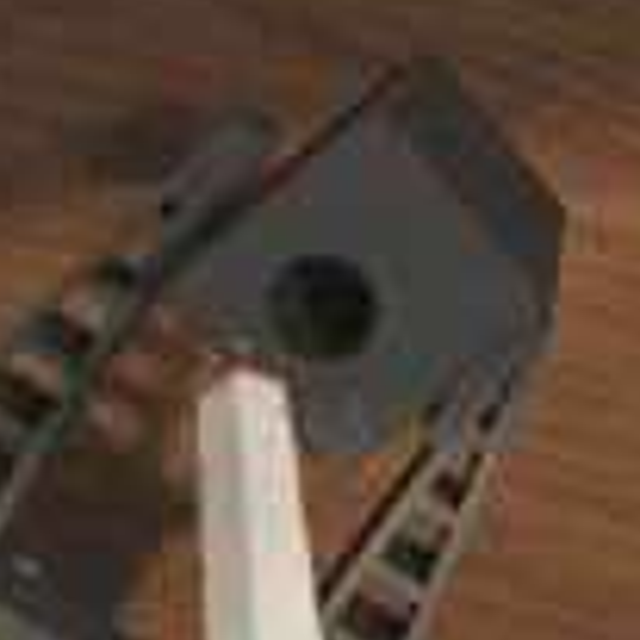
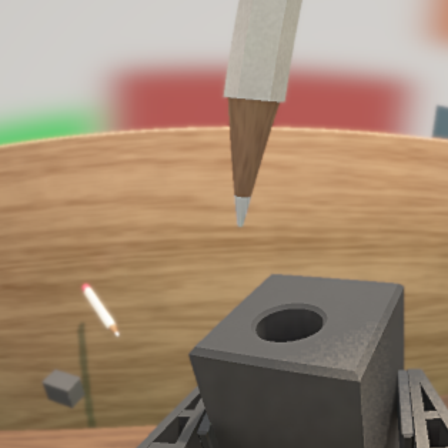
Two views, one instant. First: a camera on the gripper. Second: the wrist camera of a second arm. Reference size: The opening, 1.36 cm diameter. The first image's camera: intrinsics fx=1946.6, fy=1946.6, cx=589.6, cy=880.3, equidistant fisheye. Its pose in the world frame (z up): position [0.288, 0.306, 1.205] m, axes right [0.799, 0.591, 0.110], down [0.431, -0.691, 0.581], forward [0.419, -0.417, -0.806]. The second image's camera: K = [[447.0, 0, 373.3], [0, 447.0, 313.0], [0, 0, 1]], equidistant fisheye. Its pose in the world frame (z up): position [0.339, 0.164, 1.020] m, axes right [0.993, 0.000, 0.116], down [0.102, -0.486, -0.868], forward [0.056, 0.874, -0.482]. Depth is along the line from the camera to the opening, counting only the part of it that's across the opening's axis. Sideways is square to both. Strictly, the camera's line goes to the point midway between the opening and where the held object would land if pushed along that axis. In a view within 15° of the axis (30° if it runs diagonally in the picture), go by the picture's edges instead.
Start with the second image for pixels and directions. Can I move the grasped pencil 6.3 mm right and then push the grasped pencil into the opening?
Not yet. Tilt the grasped pencil's tail end 12° left, pivoting on its leading end. Then make that move, and push it straight in.
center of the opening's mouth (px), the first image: (319, 311)
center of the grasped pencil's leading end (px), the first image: (239, 344)
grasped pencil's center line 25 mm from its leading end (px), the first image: (246, 424)
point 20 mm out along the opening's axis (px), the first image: (294, 353)
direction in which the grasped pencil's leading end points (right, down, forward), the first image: [-0.19, -0.57, 0.80]
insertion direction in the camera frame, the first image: [0.01, -0.51, 0.86]
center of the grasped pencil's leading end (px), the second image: (240, 225)
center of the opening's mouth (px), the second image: (288, 321)
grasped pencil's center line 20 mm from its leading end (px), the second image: (252, 110)
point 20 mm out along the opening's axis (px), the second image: (275, 223)
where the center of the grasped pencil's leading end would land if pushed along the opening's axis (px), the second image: (257, 328)
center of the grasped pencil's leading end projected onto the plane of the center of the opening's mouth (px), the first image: (269, 300)
